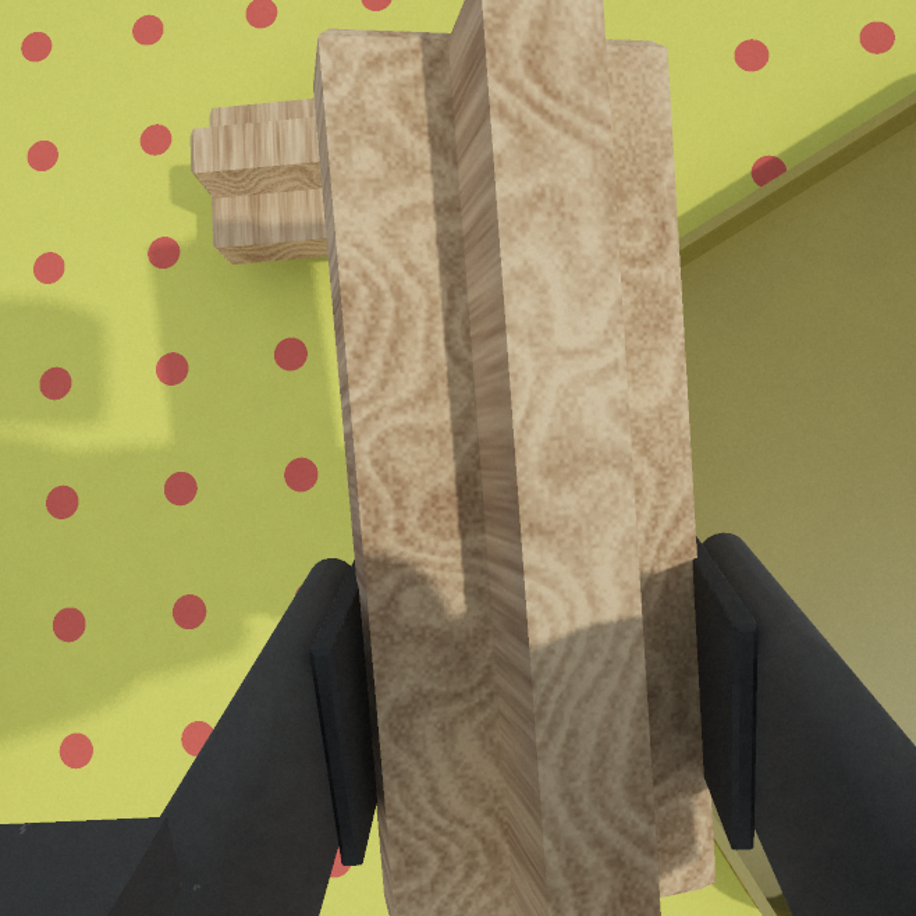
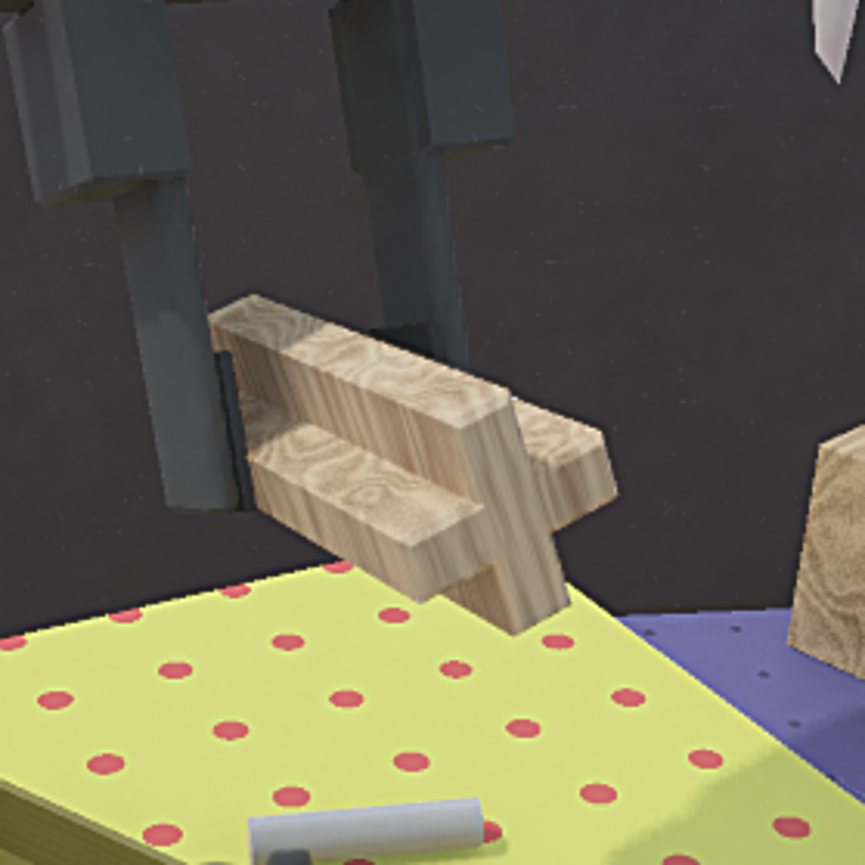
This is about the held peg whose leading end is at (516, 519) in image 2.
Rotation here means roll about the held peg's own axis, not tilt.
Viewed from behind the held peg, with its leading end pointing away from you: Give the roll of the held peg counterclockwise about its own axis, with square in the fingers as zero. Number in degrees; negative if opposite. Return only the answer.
-17

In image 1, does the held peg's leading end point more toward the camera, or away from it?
away
